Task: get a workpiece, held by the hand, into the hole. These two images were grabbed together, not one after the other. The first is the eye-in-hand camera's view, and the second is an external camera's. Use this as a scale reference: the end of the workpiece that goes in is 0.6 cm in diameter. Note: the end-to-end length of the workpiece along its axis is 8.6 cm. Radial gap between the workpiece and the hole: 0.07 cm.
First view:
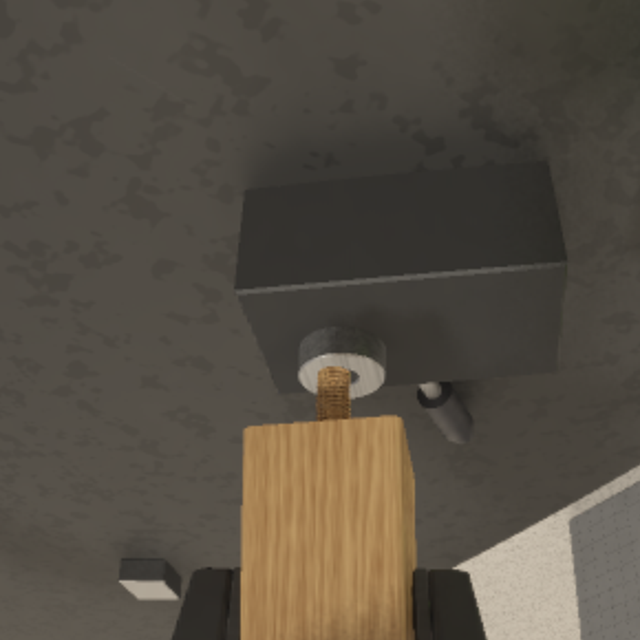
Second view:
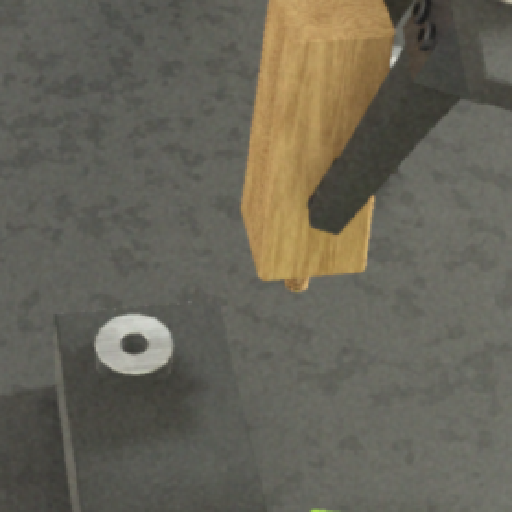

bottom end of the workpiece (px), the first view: (333, 374)
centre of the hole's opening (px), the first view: (341, 378)
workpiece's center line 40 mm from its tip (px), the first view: (333, 592)
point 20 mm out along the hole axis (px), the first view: (341, 456)
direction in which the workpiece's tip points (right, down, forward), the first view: [-0.01, -0.81, 0.58]
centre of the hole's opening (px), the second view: (134, 342)
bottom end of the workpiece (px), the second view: (295, 283)
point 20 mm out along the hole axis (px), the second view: (135, 289)
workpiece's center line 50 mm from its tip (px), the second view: (315, 133)
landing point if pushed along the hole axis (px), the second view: (288, 343)
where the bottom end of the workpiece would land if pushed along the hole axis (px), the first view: (335, 272)
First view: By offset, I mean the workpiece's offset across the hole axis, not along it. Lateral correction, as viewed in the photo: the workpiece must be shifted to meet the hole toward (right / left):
Right
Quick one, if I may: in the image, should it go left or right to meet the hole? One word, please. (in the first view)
right
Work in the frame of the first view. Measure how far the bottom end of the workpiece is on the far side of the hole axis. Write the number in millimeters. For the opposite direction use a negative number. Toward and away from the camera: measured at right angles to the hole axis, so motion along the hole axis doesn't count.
-39.1
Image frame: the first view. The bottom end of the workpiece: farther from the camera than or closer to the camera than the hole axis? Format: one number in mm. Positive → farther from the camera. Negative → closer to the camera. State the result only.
-39.1
